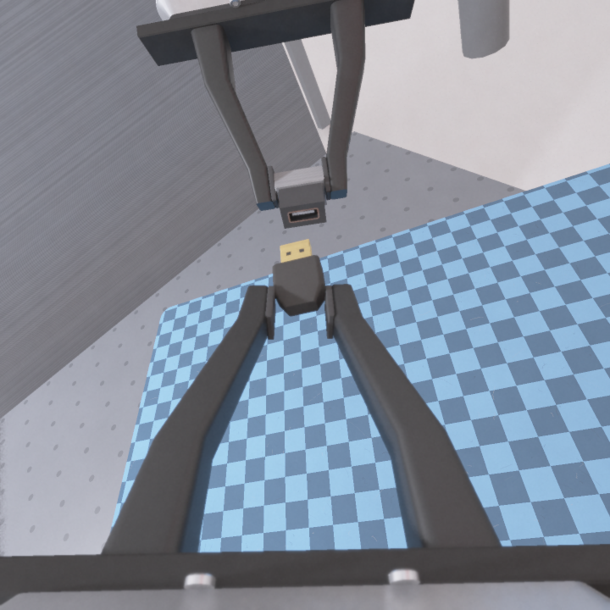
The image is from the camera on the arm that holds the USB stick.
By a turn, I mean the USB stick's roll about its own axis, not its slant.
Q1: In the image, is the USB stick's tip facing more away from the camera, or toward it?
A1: away
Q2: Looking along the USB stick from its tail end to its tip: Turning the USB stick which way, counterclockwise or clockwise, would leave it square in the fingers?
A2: clockwise
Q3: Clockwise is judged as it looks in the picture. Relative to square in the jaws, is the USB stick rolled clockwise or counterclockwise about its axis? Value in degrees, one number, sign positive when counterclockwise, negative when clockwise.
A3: 14
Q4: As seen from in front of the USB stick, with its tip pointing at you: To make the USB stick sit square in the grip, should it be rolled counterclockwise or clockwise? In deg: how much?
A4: 14° counterclockwise
